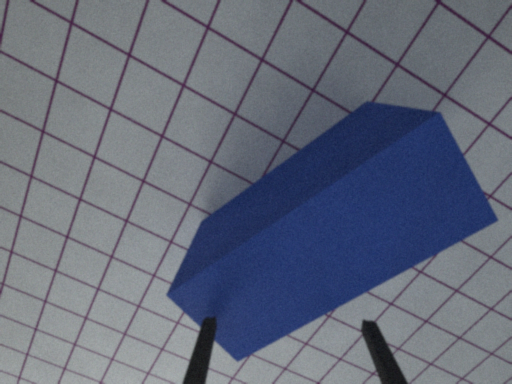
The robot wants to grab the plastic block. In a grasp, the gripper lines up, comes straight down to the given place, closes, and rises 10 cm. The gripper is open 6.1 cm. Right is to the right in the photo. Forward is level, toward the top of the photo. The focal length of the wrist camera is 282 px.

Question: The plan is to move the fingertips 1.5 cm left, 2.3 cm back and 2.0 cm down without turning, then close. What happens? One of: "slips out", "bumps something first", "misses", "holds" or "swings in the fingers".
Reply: slips out
